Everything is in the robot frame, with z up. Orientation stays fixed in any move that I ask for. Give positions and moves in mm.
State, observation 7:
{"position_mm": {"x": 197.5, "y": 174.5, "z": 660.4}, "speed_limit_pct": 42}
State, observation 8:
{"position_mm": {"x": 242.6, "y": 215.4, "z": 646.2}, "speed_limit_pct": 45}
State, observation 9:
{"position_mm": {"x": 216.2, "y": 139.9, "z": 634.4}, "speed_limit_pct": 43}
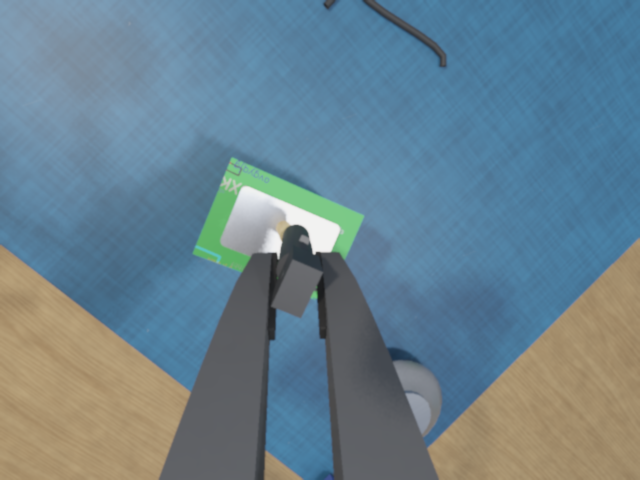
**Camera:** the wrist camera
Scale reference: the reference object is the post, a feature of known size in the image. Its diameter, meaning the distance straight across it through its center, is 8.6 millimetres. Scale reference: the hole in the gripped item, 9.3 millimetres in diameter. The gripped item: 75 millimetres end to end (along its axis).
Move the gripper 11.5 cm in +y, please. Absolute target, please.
{"x": 216.2, "y": 254.9, "z": 634.4}
